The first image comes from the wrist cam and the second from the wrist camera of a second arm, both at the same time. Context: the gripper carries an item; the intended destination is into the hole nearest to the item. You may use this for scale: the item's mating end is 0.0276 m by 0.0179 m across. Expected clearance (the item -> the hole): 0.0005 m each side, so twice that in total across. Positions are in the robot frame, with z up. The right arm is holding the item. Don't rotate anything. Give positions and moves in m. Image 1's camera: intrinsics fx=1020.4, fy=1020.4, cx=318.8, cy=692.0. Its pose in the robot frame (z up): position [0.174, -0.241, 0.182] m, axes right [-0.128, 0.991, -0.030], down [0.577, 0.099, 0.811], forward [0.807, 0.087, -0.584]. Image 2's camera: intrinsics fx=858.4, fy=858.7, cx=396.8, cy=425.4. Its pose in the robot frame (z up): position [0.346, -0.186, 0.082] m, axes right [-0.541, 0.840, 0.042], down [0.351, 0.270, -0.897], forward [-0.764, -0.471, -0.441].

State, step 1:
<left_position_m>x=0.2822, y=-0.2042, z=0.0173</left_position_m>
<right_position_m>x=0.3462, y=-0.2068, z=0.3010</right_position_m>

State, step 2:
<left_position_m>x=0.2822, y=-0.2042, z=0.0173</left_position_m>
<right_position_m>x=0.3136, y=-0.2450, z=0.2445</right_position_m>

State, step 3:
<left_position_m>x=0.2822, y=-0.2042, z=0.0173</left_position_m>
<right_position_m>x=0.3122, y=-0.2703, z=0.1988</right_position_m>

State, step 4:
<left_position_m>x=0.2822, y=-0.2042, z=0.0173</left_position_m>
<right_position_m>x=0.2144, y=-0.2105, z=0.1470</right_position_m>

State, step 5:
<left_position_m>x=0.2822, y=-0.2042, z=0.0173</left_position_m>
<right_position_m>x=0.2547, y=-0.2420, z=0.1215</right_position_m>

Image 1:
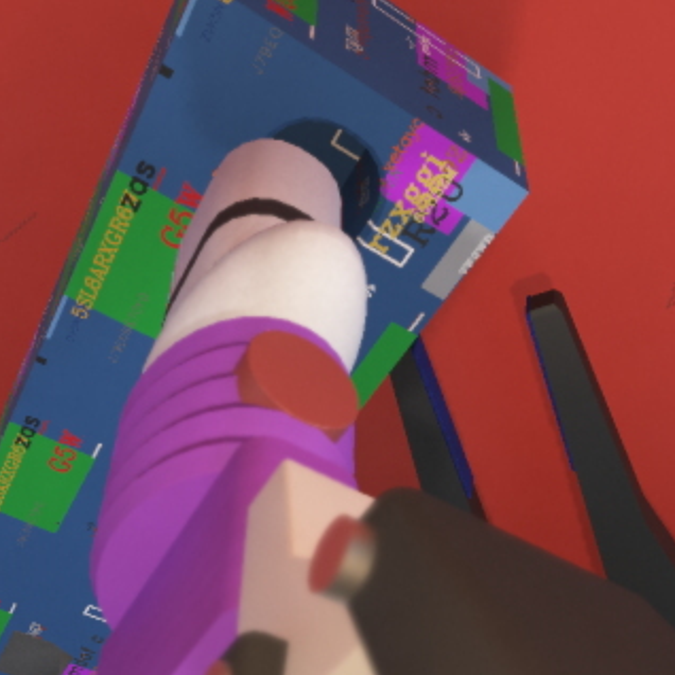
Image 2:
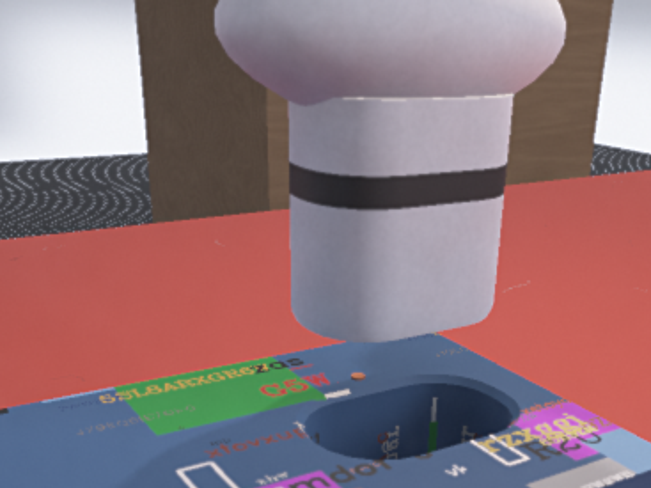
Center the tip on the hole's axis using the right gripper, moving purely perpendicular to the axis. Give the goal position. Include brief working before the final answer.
Now at x=0.2547, y=-0.2420, z=0.1215
Move by x=0.0039, y=0.0058, z=0.0000
x: 0.2547 + 0.0039 = 0.2586
y: -0.2420 + 0.0058 = -0.2362
z: 0.1215 + 0.0000 = 0.1215
=> x=0.2586, y=-0.2362, z=0.1215
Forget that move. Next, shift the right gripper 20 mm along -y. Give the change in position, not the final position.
x=0.0000, y=-0.0200, z=0.0000
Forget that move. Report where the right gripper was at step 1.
x=0.3462, y=-0.2068, z=0.3010
